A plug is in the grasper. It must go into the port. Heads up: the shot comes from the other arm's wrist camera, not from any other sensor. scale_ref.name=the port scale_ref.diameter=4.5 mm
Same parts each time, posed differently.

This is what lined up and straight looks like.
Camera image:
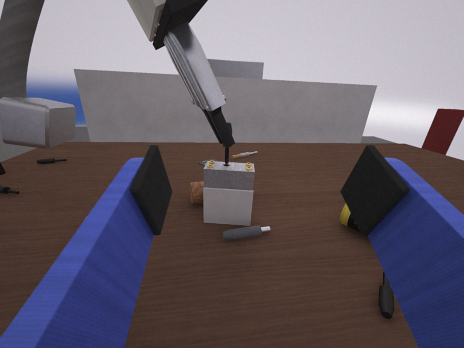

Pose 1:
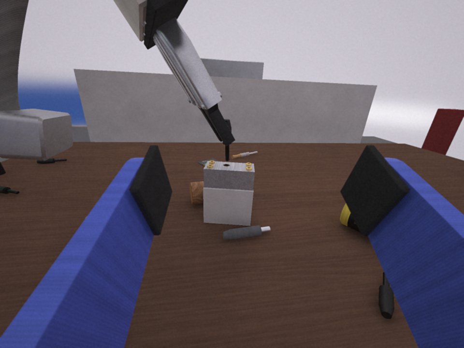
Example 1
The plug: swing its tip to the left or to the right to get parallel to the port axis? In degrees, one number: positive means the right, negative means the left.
-2.9

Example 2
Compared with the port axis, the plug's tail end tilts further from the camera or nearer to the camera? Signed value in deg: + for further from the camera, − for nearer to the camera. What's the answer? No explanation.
-4.2
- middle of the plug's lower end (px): (227,160)
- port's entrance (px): (226,165)

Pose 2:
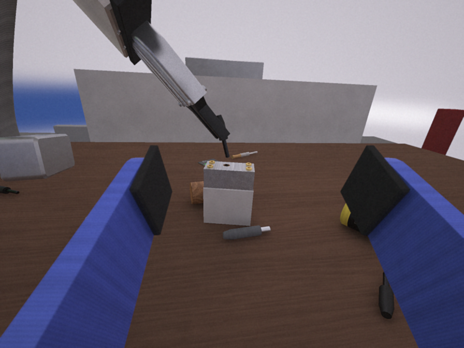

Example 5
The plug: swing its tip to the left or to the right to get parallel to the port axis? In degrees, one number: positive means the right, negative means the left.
-14.3

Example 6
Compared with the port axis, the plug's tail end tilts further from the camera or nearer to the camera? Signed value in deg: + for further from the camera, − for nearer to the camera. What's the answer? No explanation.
2.0
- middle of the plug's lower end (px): (227,157)
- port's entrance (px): (226,165)

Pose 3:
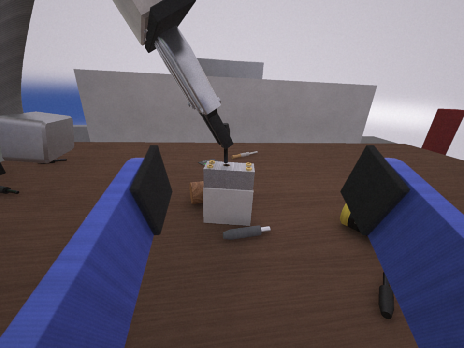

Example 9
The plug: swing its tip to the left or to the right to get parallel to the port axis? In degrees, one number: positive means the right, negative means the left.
-2.1

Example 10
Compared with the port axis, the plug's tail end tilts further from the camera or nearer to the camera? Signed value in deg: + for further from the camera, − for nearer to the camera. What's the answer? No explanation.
-6.8
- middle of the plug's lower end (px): (225,162)
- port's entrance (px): (226,165)

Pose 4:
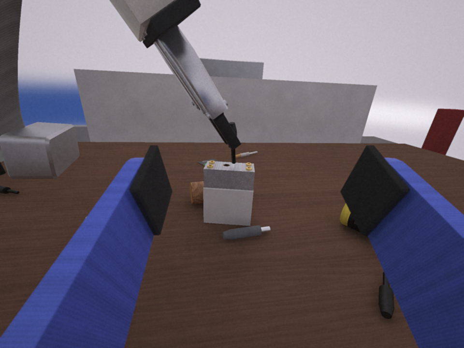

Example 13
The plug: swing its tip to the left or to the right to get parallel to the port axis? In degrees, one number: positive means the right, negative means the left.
-5.3

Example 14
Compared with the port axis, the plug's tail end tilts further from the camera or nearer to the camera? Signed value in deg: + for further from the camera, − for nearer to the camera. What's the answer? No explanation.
-7.4
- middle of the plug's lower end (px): (233,163)
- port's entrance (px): (226,165)

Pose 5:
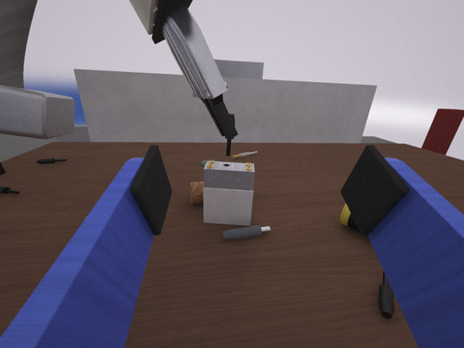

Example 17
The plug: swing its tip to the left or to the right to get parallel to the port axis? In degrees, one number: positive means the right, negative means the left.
2.1

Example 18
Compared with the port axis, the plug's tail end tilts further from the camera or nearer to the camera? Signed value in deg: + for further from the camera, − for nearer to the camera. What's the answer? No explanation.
-2.1
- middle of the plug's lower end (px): (227,155)
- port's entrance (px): (226,165)

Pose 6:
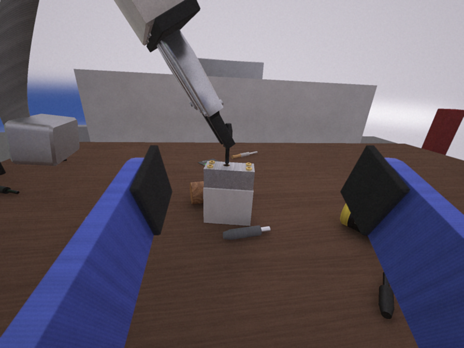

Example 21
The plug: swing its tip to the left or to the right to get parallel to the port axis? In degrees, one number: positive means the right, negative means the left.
0.0

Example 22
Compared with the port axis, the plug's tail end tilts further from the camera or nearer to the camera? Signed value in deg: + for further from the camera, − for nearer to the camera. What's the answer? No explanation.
0.0
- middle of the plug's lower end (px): (226,163)
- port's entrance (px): (226,165)

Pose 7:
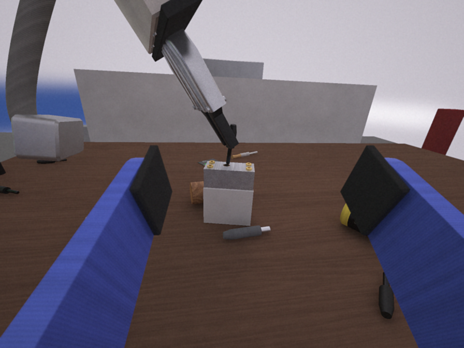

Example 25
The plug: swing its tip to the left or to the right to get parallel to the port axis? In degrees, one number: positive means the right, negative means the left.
5.7

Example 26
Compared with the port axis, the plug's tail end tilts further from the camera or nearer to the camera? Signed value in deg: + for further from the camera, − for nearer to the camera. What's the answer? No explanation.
-2.8
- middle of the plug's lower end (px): (227,163)
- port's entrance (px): (226,165)
